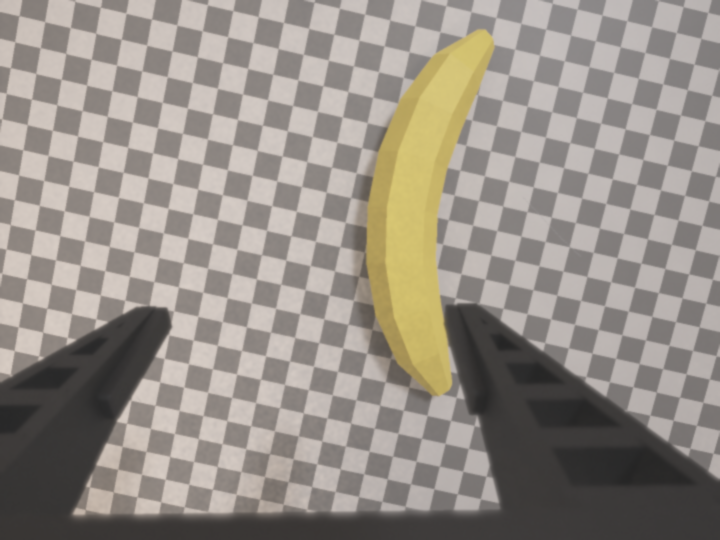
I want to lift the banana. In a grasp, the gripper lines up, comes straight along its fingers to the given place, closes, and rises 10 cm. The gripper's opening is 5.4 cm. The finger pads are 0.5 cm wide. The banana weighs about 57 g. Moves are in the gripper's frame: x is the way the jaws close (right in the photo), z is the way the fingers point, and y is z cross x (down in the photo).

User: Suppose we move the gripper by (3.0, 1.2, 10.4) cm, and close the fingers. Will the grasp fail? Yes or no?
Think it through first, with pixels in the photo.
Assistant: Open fingertips: (340, 192) and (473, 191)
Their height above the table: 1.0 cm
Way in: clear.
The fingers overlap it by 1.7 cm from their tips.
Width at the pads: 2.9 cm
Once gripped, the pads press on it about 10° from head-on.
Weight: about 57 g
Center of mass: (417, 212)
The pads can hold that.
Answer: No
